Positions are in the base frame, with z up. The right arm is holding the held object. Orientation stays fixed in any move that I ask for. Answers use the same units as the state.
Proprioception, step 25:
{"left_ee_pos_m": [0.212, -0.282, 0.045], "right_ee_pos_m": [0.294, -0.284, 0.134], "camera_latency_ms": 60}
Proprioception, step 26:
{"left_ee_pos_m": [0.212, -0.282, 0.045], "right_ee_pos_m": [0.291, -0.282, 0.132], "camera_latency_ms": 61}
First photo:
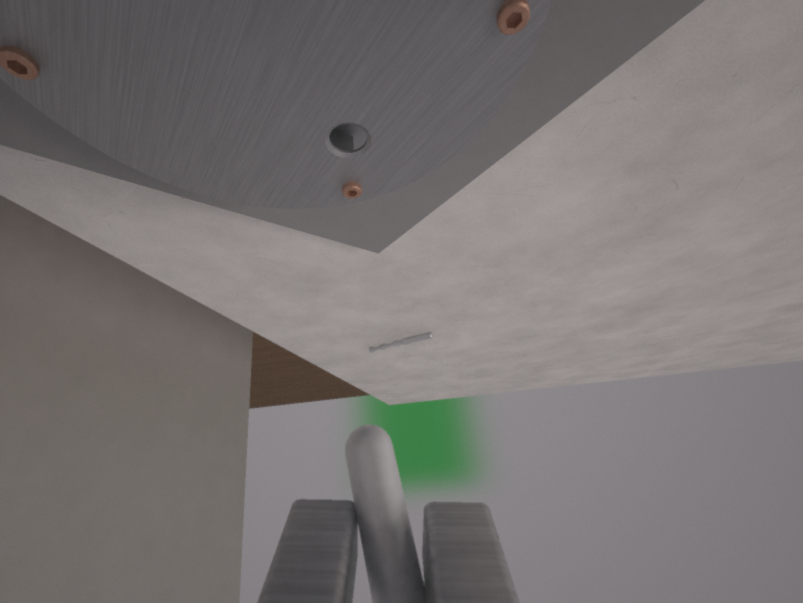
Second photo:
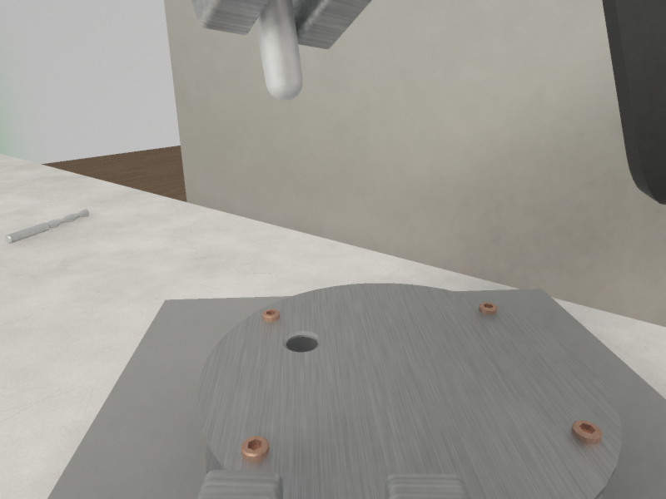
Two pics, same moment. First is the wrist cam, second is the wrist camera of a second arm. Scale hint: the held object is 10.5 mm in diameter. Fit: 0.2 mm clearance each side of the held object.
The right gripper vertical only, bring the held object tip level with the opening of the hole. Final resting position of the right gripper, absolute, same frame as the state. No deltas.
[0.291, -0.282, 0.054]
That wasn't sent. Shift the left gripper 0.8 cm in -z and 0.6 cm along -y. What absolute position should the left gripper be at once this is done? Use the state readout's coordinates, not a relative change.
[0.212, -0.288, 0.037]
